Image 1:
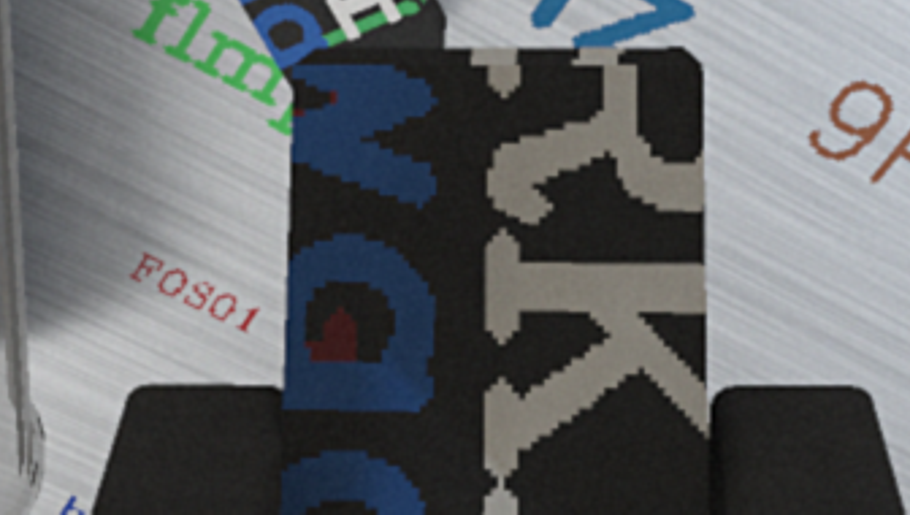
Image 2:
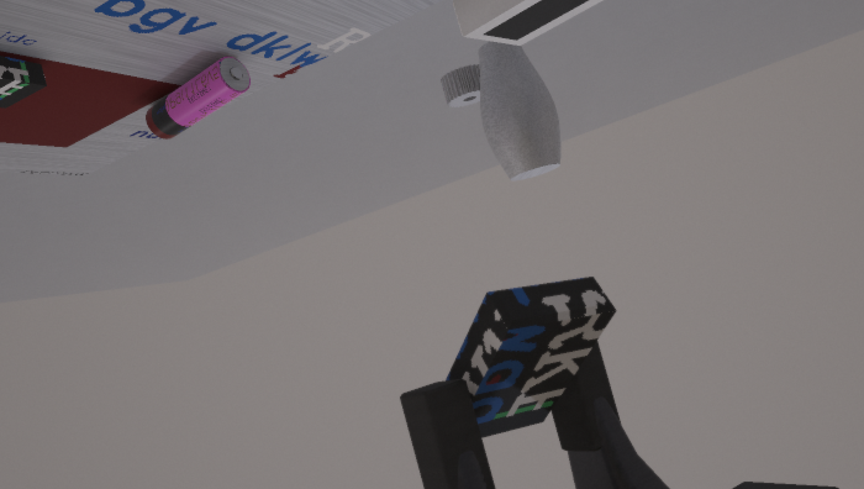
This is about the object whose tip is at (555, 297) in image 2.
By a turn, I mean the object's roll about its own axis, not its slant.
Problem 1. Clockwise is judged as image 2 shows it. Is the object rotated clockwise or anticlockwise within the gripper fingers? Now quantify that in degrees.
7° clockwise

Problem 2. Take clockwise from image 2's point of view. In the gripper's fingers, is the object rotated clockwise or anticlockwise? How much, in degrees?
7° clockwise
